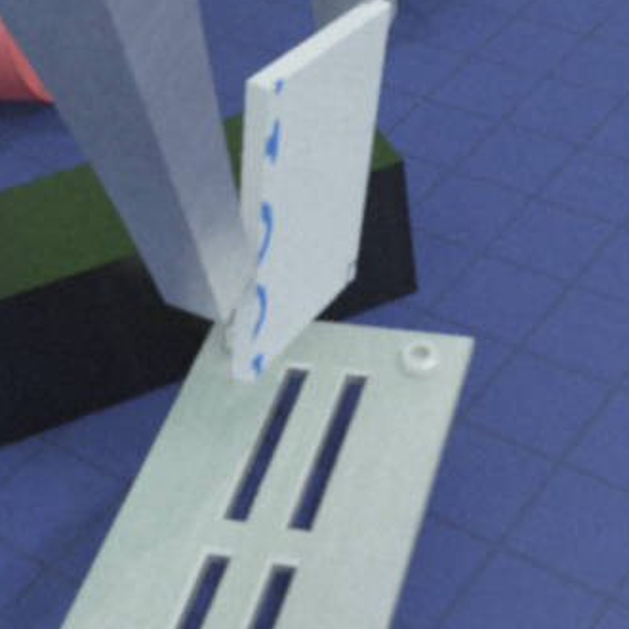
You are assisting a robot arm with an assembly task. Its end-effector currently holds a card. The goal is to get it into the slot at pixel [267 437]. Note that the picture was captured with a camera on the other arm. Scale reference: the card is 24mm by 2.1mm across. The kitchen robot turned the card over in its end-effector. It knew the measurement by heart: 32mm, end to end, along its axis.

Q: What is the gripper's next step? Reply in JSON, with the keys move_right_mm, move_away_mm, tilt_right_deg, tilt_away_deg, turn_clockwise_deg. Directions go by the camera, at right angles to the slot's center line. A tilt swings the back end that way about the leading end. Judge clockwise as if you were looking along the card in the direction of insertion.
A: {"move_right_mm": -6.4, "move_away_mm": -1.8, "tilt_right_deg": -15, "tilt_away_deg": -3, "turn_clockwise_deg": -11}
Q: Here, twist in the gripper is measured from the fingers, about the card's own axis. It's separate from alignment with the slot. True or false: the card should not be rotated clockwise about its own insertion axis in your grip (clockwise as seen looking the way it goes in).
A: True
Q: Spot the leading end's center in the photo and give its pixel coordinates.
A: (296, 325)
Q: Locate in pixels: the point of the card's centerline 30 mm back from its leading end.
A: (322, 59)
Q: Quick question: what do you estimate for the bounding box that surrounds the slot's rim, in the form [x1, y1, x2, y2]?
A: [220, 364, 308, 519]
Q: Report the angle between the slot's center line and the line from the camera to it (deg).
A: 44°
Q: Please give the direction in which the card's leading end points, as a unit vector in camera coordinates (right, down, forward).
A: [-0.17, 0.69, 0.71]
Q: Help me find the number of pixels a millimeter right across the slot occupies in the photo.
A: 8.5
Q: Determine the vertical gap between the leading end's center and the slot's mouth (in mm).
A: 14 mm
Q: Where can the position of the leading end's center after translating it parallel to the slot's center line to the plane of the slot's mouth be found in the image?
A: (316, 414)
